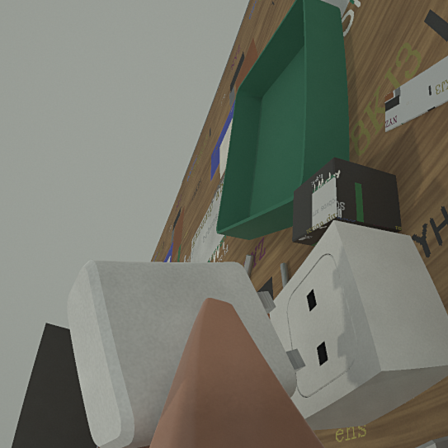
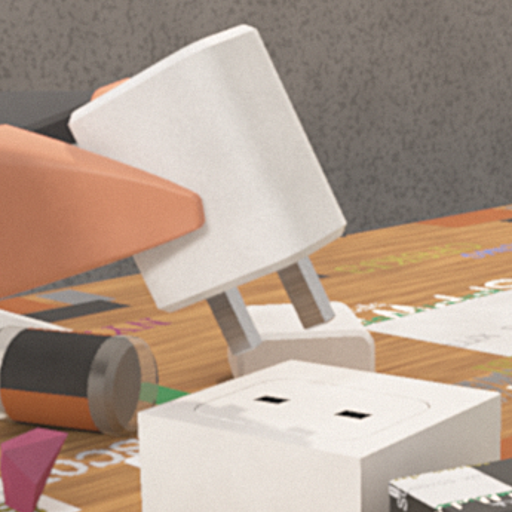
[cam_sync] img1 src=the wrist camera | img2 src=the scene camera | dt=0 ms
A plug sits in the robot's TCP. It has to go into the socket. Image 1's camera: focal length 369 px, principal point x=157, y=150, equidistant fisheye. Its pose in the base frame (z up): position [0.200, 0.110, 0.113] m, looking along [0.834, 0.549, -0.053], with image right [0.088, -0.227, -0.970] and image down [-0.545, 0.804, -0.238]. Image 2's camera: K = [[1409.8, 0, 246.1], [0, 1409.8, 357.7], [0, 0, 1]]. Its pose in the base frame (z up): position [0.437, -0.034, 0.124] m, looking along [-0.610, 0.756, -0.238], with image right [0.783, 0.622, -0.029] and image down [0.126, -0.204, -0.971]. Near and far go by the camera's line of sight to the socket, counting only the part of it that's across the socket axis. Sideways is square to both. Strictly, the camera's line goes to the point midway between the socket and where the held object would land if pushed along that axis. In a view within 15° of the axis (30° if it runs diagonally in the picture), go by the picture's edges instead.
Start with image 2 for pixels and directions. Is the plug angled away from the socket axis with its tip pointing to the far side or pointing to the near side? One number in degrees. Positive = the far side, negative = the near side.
-4.8
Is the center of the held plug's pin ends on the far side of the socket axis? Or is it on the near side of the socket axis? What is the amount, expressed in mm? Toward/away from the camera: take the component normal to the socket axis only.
0.4 mm to the far side
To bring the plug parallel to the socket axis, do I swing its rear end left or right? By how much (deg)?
24.0 deg right
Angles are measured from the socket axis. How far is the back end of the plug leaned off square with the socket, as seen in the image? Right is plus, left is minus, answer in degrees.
-24.0°
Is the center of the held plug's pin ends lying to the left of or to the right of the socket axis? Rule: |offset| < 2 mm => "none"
Left
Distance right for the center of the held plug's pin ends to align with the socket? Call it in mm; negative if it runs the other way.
+5.7
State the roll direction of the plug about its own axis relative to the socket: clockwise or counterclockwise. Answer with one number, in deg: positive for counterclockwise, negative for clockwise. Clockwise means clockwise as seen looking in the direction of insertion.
0.0
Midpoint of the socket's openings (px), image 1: x=316, y=325
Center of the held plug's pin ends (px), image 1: x=283, y=330
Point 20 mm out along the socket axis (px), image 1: x=265, y=321
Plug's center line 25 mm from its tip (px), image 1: x=222, y=342
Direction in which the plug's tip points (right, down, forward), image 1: [0.87, 0.16, 0.46]
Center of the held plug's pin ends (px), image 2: x=283, y=337
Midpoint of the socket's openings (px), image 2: x=311, y=407
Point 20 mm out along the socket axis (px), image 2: x=310, y=317
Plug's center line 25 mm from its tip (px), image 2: x=233, y=232
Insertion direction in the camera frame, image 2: [0.03, 0.97, 0.24]
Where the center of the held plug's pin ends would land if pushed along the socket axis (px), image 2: x=285, y=407
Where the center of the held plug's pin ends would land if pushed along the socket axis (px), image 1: x=324, y=333
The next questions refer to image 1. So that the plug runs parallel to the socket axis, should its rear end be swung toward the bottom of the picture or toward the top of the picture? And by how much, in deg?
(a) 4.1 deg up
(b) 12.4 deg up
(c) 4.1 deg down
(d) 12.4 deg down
b
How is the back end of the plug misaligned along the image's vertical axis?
Tilted down
